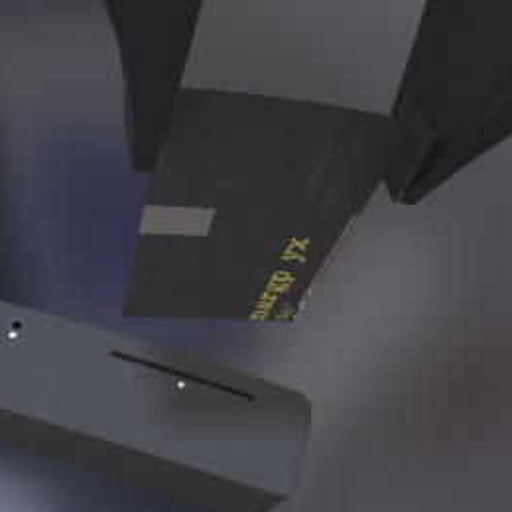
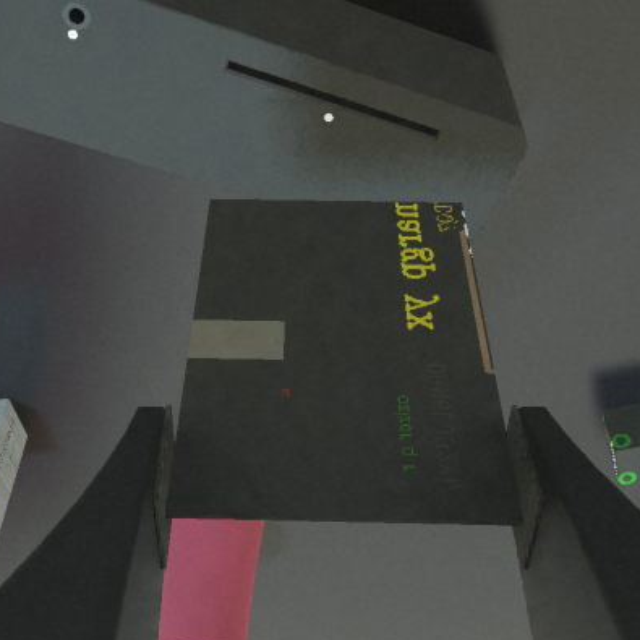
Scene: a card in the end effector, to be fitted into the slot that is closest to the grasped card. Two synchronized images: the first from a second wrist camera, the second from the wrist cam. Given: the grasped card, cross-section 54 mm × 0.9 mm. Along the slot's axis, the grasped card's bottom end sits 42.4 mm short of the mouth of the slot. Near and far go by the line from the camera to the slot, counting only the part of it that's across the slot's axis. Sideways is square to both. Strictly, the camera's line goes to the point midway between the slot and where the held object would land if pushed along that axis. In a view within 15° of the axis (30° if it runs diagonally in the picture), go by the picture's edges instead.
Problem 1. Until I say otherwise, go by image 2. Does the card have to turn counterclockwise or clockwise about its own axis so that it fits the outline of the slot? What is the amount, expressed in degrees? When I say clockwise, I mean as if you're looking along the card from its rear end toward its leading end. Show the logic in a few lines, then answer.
Across its leading end, its midline runs from (216, 200) to (455, 203)
Matched to the slot, that would run from (221, 167) to (444, 235)
So it's rolled about 19° counterclockwise
So: clockwise, 19°
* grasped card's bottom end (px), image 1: (209, 317)
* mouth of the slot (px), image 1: (183, 374)
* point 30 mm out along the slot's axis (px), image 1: (201, 334)
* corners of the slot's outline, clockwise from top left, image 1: (113, 350), (253, 394), (252, 399), (111, 354)
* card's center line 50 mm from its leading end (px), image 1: (254, 212)
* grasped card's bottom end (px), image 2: (335, 202)
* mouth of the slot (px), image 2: (335, 101)
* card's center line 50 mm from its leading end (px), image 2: (339, 359)
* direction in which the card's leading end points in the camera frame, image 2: [0.03, -0.70, 0.71]
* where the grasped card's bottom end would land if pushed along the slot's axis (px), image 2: (333, 105)
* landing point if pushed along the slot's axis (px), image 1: (183, 377)
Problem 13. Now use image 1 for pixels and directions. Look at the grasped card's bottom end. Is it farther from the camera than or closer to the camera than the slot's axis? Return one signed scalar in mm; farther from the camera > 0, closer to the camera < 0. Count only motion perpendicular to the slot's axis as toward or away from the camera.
-1.3
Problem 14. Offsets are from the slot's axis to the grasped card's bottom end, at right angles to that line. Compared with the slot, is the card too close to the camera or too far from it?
Too close
